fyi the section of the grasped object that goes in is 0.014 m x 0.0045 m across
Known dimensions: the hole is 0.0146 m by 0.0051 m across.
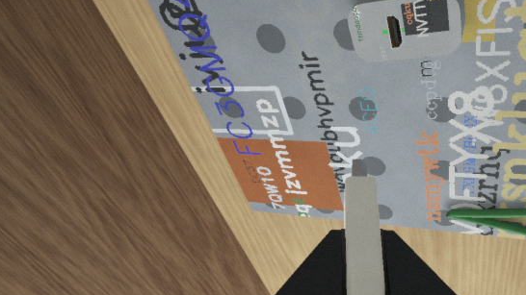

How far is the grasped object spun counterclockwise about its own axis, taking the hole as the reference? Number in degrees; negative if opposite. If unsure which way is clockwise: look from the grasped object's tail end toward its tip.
-16

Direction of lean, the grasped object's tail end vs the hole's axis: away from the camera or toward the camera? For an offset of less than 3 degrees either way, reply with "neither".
Toward

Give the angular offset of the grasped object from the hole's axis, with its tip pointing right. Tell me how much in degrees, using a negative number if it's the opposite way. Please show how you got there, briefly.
Tip at (358, 174)
30 mm back along its center line: (361, 251)
If it were straight, that would be at (330, 248)
The difference has a component of 30.7 px right
At about 3.59 px/mm, that's 30.7 / 3.59 = 8.6 mm
Its tail end leans asin(8.6 / 30) = 17° that way, so its tip points left
Answer: -17

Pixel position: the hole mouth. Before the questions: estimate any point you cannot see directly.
(395, 32)

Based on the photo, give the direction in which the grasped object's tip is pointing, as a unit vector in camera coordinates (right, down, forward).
[0.00, -0.77, 0.63]

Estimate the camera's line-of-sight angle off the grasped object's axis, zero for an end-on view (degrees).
46 degrees

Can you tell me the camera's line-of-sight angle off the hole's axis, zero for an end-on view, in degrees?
29 degrees

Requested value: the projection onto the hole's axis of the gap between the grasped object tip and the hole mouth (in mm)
89.6 mm

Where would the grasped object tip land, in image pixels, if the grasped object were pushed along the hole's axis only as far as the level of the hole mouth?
(411, 35)

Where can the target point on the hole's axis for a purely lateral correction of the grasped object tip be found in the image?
(335, 168)
